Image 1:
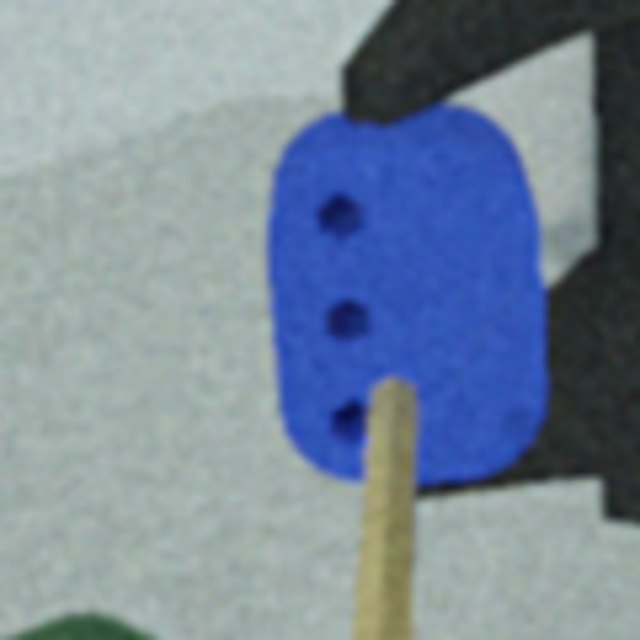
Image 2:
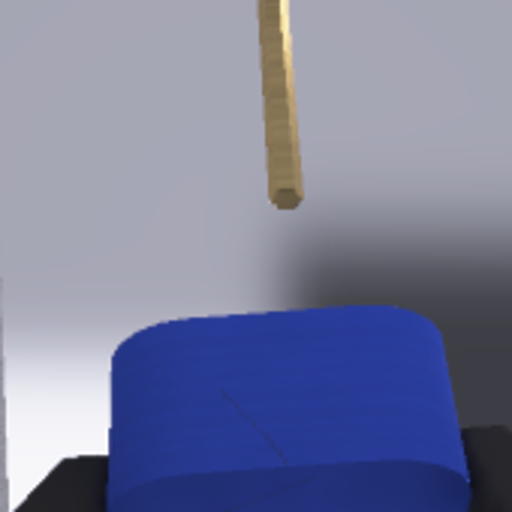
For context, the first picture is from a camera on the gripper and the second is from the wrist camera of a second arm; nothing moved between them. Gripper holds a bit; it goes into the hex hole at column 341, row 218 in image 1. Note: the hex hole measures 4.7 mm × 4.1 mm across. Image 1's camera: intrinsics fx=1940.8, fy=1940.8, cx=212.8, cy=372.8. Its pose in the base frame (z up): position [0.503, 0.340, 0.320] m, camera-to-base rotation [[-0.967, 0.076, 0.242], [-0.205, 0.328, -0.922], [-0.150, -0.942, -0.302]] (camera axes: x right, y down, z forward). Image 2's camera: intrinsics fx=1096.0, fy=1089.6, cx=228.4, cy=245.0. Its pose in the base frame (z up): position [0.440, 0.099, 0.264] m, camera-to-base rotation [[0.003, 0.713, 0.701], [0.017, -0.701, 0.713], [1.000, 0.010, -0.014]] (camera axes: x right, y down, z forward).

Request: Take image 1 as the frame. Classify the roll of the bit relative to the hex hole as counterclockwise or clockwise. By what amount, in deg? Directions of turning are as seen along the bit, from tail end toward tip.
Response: Can't tell exactly from this view: somewhere between 7 deg clockwise and 21 deg counterclockwise. I'd look again from closer, or from another side.

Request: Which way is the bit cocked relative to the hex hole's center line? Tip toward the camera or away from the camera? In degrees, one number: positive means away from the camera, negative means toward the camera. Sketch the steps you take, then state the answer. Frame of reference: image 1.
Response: Tip at (394, 398)
30 mm back along its center line: (386, 564)
If it were straight, that would be at (405, 572)
The difference has a component of 7.7 px toward the camera
At about 13.53 px/mm, that's 7.7 / 13.53 = 0.6 mm
Its tail end leans asin(0.6 / 30) = 1° that way, so its tip points away from the camera
Final answer: 1

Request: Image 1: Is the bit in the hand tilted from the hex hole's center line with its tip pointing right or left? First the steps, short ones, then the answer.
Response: Tip at (394, 398)
30 mm back along its center line: (386, 564)
If it were straight, that would be at (405, 572)
The difference has a component of 18.4 px left
At about 15.24 px/mm, that's 18.4 / 15.24 = 1.2 mm
Its tail end leans asin(1.2 / 30) = 2° that way, so its tip points right
Final answer: Right

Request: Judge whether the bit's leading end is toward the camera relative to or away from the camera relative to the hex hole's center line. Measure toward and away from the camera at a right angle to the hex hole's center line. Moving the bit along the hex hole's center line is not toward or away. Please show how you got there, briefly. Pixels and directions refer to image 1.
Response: Image 1: tip at (394, 398), hex hole at (341, 218)
Image 2: tip at (286, 200), hex hole at (376, 398)
Let g be the gap along the axis, d the offset away from image 1's camera, and s the offset to the right in image 1
s ≈ 4.2 mm
In image 1 it looks 14.3 mm out along the axis: 0.3 g + 0.95 d - 0.04 s = 14.3
In image 2 it looks 24.2 mm out along the axis: 0.87 g + 0.03 d + 0.48 s = 24.2
Solving: g = 25.2 mm, d = 7.3 mm
Final answer: Away

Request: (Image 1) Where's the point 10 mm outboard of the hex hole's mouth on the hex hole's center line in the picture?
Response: (340, 253)

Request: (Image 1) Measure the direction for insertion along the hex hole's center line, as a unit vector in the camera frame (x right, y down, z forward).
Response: [0.06, -0.37, 0.93]

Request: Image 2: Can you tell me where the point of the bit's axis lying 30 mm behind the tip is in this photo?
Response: (274, 37)

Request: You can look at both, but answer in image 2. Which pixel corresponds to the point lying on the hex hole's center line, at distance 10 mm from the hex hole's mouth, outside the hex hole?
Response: (365, 320)

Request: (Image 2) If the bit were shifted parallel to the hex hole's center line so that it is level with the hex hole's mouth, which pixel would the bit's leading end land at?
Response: (304, 385)

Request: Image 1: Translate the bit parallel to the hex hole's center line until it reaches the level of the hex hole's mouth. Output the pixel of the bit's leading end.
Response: (388, 293)

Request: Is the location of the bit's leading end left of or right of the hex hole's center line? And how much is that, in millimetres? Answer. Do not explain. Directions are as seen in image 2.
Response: Left, 7.2 mm

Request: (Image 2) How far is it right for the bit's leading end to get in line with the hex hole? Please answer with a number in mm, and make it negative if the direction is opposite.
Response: 7.2
